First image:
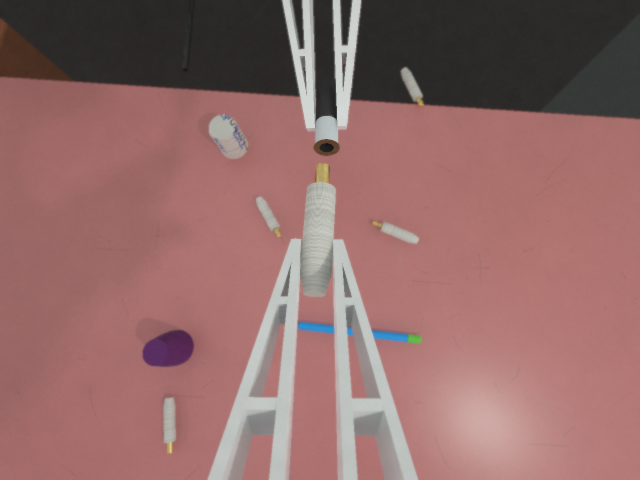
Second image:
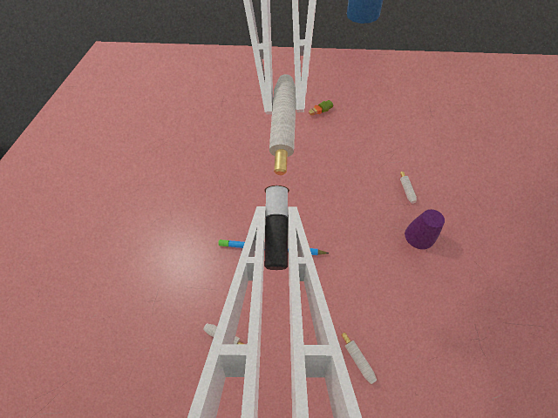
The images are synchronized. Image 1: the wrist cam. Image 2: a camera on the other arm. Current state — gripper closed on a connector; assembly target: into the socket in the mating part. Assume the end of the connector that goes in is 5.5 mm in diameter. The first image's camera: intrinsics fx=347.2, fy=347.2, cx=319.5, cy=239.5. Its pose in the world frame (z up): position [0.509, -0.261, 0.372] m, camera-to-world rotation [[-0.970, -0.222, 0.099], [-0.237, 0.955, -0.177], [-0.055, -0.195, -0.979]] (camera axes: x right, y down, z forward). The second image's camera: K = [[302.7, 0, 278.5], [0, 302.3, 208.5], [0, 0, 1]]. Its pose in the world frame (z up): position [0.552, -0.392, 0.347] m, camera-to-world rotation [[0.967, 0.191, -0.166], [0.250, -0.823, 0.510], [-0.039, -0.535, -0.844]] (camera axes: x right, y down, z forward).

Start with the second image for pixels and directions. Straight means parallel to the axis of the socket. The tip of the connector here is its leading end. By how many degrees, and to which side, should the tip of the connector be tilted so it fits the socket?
3° to the right
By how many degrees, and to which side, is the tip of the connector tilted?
3° to the left
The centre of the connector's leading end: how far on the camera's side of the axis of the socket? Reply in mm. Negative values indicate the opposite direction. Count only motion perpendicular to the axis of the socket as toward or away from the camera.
-0.2
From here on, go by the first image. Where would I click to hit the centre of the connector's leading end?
[323, 165]
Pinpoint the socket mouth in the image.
[326, 147]
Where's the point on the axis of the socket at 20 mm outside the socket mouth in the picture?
[326, 191]
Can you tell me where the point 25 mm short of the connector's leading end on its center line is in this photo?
[319, 223]
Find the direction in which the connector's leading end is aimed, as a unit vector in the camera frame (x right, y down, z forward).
[0.06, -0.92, 0.39]
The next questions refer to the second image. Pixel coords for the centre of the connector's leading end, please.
[280, 173]
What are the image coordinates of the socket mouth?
[276, 190]
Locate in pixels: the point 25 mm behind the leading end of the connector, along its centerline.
[283, 124]
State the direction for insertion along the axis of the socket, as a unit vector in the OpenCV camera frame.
[-0.01, 0.93, -0.36]
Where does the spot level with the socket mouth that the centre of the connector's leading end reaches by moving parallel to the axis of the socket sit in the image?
[280, 190]
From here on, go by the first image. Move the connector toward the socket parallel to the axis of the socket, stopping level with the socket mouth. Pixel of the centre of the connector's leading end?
[323, 148]
